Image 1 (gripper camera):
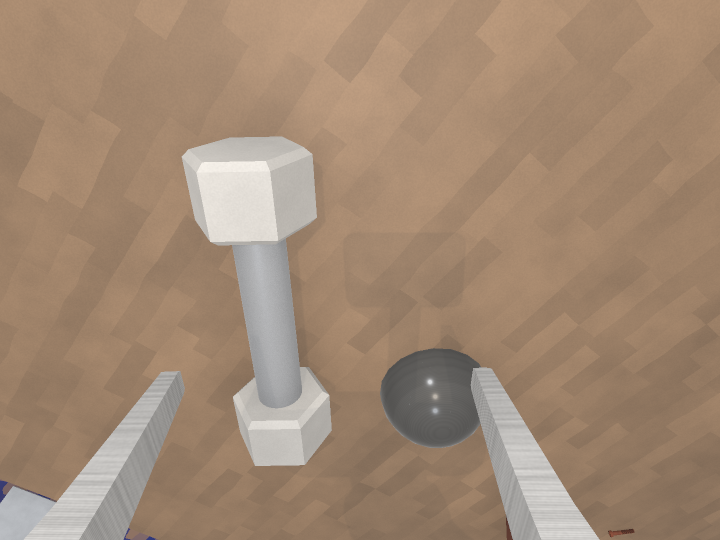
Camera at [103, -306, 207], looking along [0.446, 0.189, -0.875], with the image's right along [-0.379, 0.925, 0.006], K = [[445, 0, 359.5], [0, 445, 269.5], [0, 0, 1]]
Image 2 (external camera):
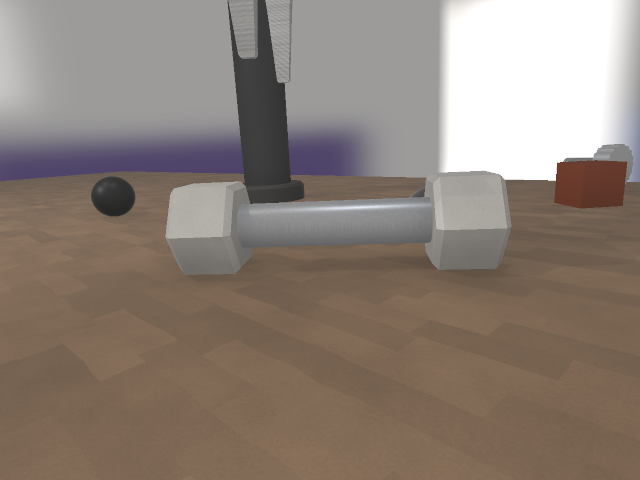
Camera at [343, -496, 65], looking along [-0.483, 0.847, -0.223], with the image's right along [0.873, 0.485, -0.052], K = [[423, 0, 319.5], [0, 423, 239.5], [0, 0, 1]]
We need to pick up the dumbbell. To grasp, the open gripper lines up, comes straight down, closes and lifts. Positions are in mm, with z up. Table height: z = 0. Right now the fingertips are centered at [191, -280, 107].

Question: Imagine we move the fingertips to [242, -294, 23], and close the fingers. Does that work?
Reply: Yes.
